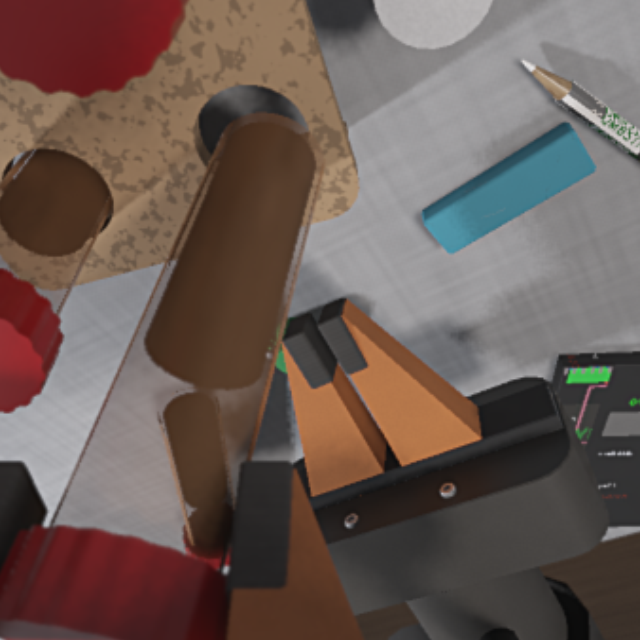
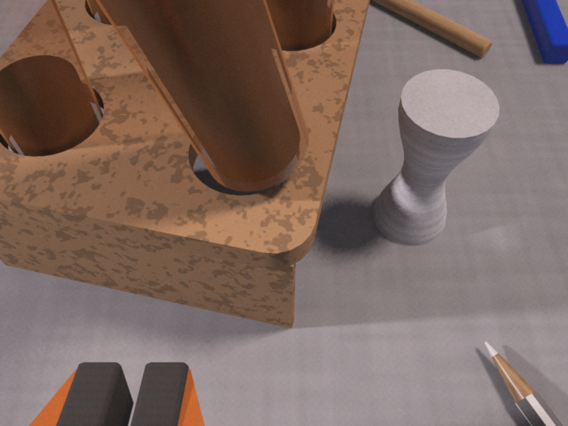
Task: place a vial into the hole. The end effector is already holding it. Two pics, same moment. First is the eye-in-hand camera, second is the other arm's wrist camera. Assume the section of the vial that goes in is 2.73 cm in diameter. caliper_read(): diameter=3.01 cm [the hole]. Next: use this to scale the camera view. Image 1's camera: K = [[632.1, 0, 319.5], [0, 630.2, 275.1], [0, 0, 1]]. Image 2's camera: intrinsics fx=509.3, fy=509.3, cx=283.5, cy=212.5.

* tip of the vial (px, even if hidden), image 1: [272, 156]
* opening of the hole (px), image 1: [252, 140]
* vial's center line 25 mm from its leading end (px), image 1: [249, 223]
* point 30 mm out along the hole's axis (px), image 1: [240, 201]
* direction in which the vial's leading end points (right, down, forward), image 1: [0.16, -0.74, 0.65]
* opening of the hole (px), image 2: [244, 150]
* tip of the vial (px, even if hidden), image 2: [257, 147]
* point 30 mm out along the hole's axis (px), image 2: [234, 61]
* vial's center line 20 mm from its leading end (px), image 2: [232, 95]
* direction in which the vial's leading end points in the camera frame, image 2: [0.24, 0.48, 0.85]
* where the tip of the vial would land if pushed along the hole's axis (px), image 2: [258, 162]
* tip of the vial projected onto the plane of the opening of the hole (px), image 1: [273, 145]
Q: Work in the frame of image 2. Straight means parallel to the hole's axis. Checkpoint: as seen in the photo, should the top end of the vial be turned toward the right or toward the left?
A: right
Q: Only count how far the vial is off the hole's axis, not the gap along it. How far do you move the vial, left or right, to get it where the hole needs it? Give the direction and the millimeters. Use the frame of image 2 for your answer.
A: 3.6 mm left
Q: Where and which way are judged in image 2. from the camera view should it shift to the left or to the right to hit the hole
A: to the left
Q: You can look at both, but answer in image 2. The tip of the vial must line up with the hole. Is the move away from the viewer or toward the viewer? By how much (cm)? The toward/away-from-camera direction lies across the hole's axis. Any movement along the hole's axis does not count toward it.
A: 0.45 cm away
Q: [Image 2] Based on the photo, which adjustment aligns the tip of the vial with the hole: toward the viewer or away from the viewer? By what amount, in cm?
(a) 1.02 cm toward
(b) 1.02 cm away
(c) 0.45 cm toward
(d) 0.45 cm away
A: d
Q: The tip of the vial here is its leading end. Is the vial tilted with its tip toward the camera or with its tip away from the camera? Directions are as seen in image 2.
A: It's tilted 3° with its tip away from the camera.
